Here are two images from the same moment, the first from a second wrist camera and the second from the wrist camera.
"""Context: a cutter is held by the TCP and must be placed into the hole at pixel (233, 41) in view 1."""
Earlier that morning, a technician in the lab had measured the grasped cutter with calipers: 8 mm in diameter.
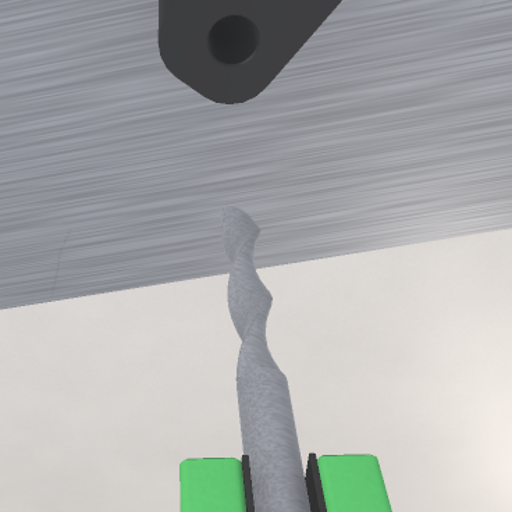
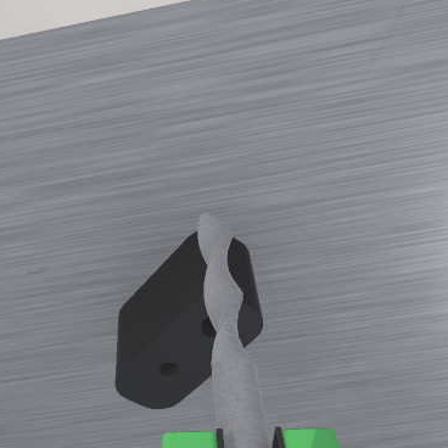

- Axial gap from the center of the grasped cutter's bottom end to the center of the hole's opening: 1.6 mm
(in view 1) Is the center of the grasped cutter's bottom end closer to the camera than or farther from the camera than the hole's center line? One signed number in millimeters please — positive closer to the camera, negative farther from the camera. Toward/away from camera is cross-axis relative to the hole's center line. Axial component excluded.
-36.2
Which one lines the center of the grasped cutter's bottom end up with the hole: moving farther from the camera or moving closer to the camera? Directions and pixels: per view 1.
Closer
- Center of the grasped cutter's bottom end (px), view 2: [213, 223]
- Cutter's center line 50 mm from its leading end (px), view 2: [236, 391]
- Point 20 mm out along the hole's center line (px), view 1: [242, 92]
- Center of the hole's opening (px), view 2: [215, 327]
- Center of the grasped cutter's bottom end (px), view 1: [238, 217]
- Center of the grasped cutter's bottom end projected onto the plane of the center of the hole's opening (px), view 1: [237, 212]
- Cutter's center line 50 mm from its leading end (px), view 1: [265, 409]
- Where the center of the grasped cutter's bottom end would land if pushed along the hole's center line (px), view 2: [212, 219]
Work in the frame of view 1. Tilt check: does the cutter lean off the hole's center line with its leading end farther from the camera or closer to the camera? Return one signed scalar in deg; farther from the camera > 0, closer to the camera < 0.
0.0
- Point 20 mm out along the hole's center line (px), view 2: [222, 384]
